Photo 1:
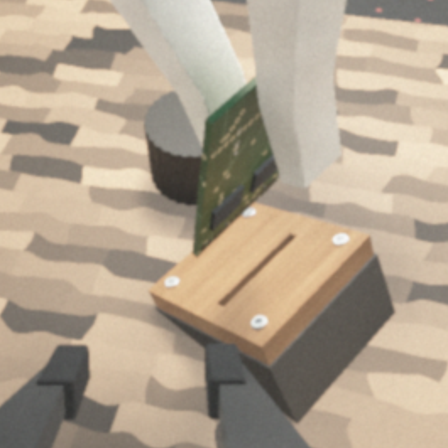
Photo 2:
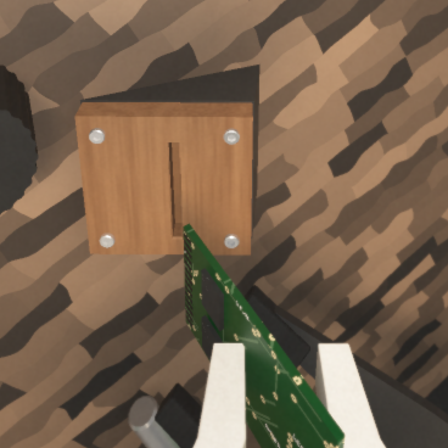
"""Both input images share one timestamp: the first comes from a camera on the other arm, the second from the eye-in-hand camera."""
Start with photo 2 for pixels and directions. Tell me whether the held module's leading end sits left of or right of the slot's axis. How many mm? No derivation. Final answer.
Right, 5.7 mm
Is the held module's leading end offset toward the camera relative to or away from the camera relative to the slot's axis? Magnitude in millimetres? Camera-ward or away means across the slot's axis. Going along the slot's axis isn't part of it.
Away, 3.6 mm
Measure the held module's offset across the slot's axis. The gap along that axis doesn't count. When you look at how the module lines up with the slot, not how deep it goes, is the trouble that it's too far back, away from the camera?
Yes
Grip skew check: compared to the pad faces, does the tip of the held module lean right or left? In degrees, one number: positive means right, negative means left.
-33
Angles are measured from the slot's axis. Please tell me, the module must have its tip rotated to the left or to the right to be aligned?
To the right.
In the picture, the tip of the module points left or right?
left
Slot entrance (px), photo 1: [257, 268]
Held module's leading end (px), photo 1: [235, 216]
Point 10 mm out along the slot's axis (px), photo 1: [247, 241]
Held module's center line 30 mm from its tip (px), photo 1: [251, 141]
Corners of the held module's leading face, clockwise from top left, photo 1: [192, 254], [271, 177], [276, 181], [196, 258]
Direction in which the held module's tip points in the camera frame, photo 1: [-0.04, 0.39, 0.92]
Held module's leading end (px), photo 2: [187, 273]
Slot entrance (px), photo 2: [175, 192]
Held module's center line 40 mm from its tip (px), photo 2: [294, 437]
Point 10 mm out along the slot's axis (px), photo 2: [171, 218]
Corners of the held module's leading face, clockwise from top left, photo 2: [182, 225], [189, 222], [191, 317], [185, 320]
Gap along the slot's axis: 23.1 mm
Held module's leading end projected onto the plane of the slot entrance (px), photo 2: [194, 205]
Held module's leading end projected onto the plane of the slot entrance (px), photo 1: [260, 283]
